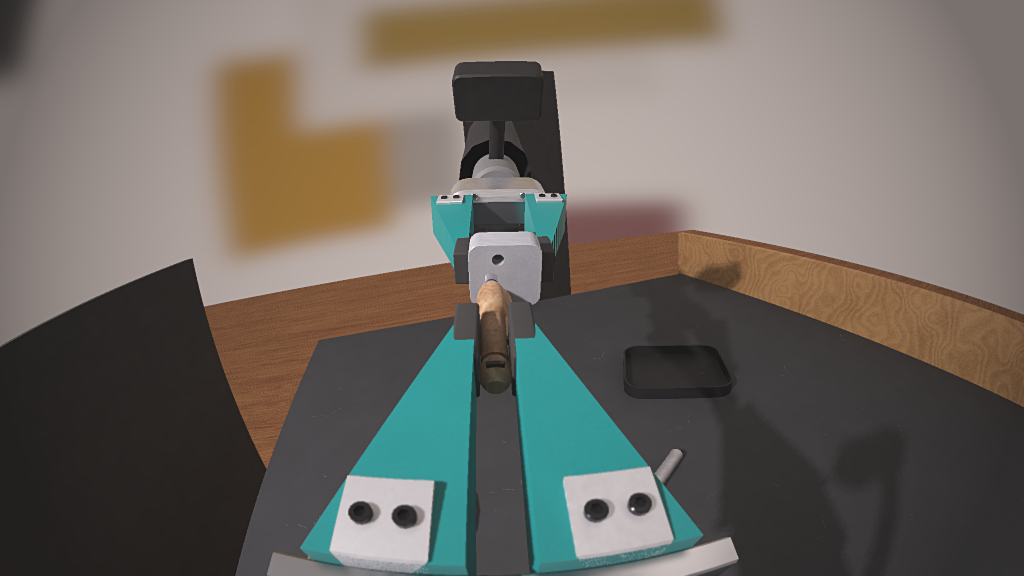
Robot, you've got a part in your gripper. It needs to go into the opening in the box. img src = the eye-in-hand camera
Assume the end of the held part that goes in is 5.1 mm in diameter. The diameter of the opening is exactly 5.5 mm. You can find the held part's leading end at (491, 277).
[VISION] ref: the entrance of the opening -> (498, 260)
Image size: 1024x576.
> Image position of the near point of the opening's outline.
(497, 254)
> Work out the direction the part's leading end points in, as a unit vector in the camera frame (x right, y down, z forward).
[-0.07, -0.61, 0.79]
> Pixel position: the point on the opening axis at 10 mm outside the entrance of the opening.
(498, 270)
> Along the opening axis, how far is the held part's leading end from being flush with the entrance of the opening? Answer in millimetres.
17.8 mm
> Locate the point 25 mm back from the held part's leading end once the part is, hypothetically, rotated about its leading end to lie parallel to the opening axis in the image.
(491, 311)
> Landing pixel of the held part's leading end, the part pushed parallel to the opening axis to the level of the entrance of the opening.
(491, 259)
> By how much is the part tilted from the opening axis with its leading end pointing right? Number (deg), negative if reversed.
-1
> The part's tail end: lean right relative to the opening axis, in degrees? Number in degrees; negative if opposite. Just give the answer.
+1
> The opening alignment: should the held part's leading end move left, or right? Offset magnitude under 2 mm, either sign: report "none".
Right
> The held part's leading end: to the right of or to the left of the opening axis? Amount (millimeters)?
3.1 mm left
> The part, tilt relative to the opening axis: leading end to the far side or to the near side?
Near side
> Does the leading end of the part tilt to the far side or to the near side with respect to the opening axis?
Near side
